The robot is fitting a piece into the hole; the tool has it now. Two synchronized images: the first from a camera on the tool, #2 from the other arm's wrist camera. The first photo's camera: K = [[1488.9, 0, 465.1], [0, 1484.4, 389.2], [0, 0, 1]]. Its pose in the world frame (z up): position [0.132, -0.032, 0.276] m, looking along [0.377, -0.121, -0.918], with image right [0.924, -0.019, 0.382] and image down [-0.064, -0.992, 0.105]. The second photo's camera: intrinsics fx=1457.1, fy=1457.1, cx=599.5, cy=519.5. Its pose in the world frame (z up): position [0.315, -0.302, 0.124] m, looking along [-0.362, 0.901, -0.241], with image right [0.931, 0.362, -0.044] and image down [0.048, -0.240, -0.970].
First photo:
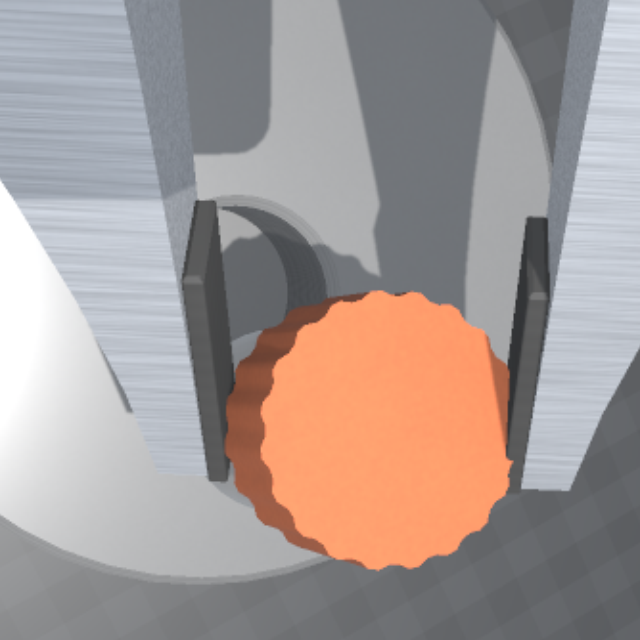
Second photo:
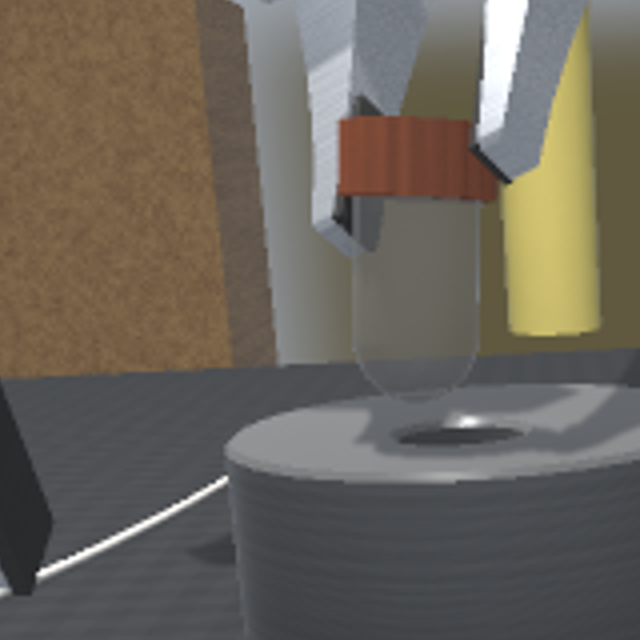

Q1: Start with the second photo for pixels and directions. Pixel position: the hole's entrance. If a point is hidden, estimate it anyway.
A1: x=460, y=431

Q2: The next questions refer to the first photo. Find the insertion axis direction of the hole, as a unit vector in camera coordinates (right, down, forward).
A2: [-0.38, -0.11, 0.92]

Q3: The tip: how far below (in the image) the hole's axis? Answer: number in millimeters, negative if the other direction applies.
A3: 15

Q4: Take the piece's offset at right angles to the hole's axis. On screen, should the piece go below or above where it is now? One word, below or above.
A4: above

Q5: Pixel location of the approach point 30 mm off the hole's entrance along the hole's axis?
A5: x=300, y=313

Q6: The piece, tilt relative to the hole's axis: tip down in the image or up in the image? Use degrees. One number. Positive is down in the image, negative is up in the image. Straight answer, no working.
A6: 5

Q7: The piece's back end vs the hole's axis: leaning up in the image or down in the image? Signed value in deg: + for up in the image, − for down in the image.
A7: 5

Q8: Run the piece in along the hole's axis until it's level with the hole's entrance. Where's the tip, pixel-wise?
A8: x=235, y=410

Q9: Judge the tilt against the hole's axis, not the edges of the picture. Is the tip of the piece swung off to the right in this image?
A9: No.

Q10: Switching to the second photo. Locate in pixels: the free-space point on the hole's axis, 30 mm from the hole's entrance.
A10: x=449, y=280

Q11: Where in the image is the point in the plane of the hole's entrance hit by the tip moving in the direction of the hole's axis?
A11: x=418, y=446

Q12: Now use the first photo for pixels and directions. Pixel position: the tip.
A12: x=251, y=417

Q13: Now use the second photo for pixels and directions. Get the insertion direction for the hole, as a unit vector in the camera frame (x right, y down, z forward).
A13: [0.04, 0.97, 0.24]

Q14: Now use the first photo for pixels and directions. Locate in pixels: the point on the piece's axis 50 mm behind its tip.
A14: x=391, y=429

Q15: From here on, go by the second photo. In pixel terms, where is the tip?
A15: x=415, y=400

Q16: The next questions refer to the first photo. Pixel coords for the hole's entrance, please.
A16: x=239, y=300

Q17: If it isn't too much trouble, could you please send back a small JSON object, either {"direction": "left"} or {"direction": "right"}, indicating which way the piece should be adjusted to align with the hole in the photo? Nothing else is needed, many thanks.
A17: {"direction": "right"}

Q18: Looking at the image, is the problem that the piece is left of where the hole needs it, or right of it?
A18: It's left of it.

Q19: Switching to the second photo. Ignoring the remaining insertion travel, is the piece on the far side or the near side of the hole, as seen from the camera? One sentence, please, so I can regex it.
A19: It is on the near side.

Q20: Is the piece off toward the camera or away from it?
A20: toward
